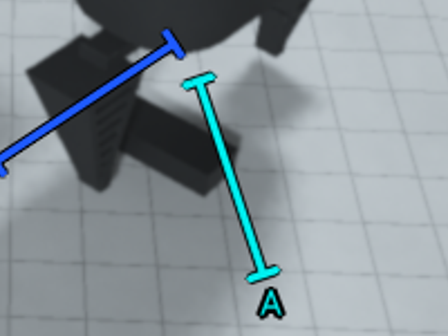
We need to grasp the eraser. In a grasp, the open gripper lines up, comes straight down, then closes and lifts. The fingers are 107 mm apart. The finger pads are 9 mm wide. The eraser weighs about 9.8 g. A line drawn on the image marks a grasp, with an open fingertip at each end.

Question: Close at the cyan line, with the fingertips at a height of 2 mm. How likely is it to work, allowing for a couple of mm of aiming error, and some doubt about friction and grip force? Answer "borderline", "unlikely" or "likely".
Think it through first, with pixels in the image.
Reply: Open fingertips: (198, 81) and (263, 274)
Way in: clear.
The fingers overlap it by 9 mm from their tips.
They meet a corner or a slope.
That's too steep for friction to hold.
Answer: unlikely
